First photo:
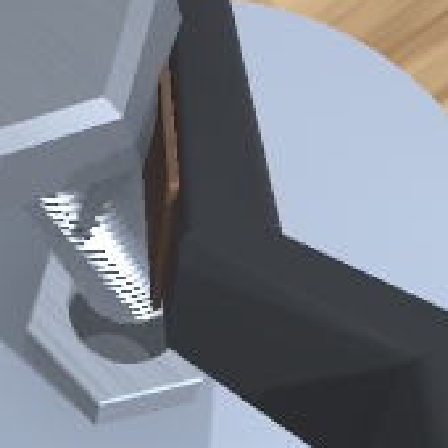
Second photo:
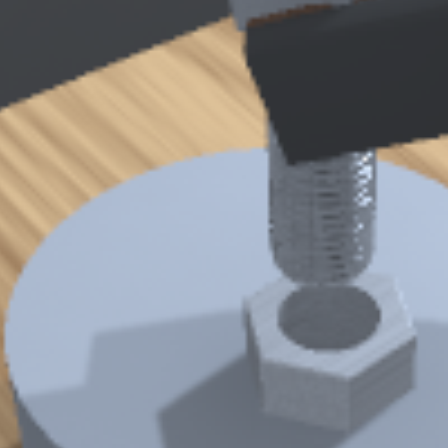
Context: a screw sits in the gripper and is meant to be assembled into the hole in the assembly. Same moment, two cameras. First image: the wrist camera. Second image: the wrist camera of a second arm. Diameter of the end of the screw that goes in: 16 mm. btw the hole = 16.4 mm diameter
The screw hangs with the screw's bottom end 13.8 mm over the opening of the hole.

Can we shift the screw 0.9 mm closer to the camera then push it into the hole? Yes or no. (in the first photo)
No. Swing the screw's tail end 13 degrees right and 5 degrees farther from the camera, pivoting on its tip. Then make that move, and push it straight in.
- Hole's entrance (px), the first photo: [127, 304]
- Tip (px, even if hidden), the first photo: [135, 265]
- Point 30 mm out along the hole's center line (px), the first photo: [145, 227]
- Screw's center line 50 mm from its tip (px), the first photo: [55, 111]
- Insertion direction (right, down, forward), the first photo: [-0.01, 0.44, 0.90]
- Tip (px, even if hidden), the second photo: [321, 249]
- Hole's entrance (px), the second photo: [328, 316]
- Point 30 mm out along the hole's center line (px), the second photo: [327, 165]
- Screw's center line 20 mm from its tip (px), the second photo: [322, 167]
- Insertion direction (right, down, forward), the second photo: [0.00, 0.74, 0.68]
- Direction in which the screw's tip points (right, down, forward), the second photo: [-0.02, 0.56, 0.83]
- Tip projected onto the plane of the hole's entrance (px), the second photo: [322, 315]
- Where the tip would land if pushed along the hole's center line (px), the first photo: [127, 298]

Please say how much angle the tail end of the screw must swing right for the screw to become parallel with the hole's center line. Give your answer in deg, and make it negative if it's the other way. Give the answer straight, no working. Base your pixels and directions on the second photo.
-1
